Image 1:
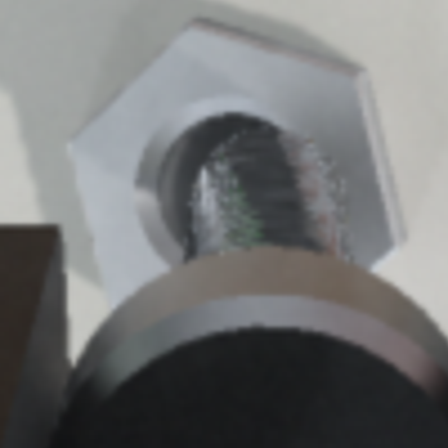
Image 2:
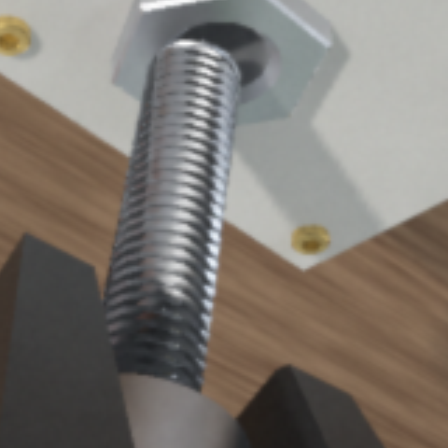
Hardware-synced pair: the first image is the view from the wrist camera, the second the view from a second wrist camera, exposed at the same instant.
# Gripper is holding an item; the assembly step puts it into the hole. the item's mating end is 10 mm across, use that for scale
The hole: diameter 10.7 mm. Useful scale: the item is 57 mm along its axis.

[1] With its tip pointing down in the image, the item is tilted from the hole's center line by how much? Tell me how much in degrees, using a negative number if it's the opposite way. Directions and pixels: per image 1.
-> -5

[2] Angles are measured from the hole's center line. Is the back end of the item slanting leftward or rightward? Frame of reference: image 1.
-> It slants rightward.

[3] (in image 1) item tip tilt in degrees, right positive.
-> -10
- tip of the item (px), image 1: (268, 199)
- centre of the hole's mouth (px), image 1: (231, 194)
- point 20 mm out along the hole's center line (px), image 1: (163, 245)
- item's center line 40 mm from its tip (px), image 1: (268, 394)
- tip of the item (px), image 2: (194, 75)
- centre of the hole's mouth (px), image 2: (219, 66)
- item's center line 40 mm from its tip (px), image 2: (146, 369)
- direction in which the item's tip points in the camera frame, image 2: [0.15, -0.73, 0.66]
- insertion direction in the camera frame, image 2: [0.03, -0.84, 0.54]
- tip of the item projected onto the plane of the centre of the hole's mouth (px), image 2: (193, 57)
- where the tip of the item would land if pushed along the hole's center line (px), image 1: (275, 194)
